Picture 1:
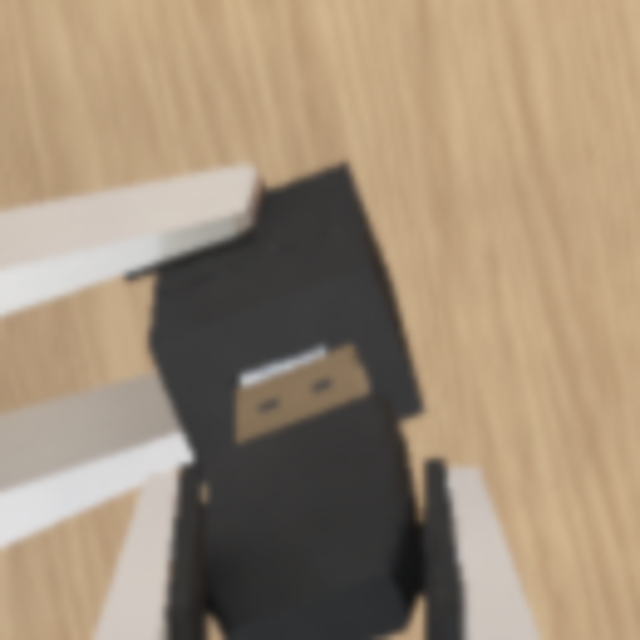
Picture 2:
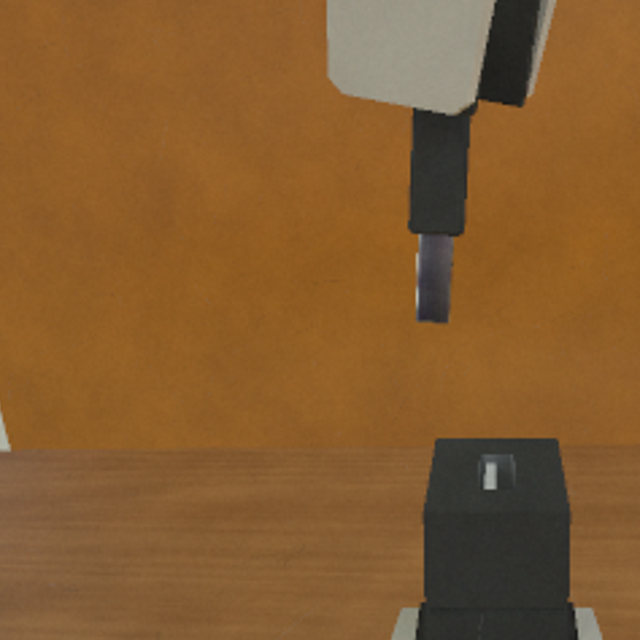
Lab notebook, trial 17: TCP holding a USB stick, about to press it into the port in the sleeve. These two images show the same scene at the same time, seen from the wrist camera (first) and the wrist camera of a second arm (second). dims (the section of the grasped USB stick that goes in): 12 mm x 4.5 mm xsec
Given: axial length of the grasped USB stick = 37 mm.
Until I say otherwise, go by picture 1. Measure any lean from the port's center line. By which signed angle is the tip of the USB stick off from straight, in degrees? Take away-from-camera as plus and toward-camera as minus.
-3.8°
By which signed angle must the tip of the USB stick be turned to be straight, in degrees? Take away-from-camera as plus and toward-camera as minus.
+3.8°
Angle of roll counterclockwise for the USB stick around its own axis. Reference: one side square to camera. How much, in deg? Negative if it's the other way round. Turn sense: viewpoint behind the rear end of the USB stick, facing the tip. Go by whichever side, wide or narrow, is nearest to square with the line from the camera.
18.1
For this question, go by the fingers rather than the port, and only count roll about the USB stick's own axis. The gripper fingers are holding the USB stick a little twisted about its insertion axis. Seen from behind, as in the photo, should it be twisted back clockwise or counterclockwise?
Clockwise
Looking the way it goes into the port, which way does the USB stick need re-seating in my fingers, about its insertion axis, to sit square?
Clockwise
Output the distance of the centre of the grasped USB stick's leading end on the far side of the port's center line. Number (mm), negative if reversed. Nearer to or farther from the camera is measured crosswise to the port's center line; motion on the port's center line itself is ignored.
-9
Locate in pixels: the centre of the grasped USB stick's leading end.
[301, 385]
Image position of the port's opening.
[287, 380]
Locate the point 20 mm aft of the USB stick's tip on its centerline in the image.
[310, 503]
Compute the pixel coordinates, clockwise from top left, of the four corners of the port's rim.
[227, 380], [333, 341], [347, 380], [242, 417]
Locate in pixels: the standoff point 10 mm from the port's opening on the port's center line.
[290, 421]
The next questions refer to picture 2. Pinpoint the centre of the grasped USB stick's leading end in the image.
[433, 311]
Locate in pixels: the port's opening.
[496, 471]
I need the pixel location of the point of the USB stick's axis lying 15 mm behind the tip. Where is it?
[438, 201]
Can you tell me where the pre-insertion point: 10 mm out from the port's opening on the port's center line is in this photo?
[496, 401]
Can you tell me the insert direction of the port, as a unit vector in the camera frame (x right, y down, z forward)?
[0.00, 0.98, 0.22]
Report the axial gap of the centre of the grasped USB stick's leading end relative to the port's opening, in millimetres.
21
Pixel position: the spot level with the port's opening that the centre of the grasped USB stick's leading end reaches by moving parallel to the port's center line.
[435, 460]
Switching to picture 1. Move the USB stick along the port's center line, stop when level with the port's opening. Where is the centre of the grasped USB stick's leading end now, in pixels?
[293, 298]
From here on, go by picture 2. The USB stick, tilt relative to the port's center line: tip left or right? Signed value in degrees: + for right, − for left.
-3.4
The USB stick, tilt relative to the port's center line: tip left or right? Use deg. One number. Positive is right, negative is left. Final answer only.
-3.4
